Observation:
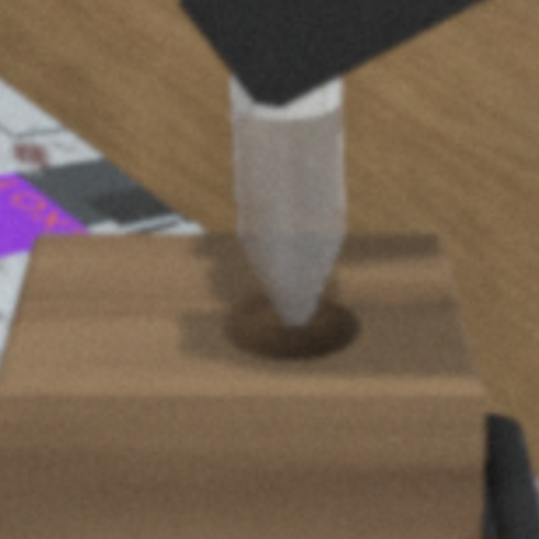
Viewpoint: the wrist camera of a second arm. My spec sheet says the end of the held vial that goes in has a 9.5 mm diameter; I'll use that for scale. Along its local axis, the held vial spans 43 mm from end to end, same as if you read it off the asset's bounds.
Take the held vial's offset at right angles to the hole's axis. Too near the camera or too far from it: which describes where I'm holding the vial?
Too near the camera.
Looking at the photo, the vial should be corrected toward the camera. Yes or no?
No
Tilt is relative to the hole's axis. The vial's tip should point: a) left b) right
a
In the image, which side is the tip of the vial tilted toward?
Right
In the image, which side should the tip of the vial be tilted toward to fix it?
Left
